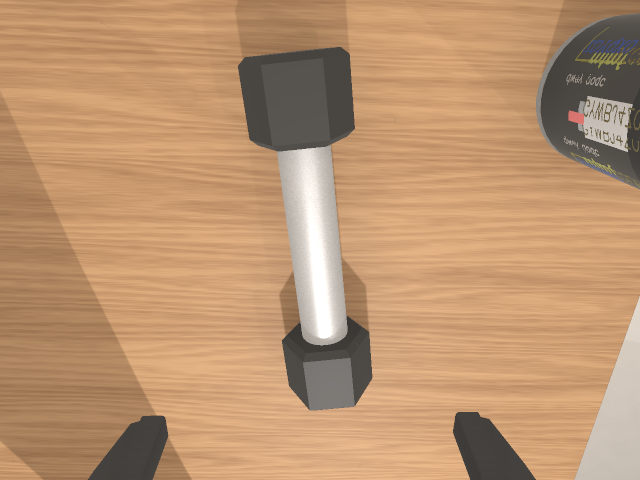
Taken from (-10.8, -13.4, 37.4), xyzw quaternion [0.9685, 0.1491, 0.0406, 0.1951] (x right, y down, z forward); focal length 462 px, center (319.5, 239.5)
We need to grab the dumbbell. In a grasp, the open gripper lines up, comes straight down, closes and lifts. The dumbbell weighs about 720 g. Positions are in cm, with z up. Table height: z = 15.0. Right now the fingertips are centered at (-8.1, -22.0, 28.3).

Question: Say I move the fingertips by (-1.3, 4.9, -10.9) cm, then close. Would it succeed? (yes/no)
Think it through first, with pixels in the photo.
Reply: Open fingertips: (230, 145) and (401, 145)
Their height above the table: 2.4 cm
Way in: clear.
The fingers overlap it by 1.6 cm from their tips.
They meet a corner or a slope.
That's too steep for friction to hold.
Answer: no

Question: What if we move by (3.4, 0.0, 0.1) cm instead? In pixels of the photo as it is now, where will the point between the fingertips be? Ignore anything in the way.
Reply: (433, 454)

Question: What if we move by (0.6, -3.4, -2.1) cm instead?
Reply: (298, 455)

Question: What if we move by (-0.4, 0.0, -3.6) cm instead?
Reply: (298, 337)
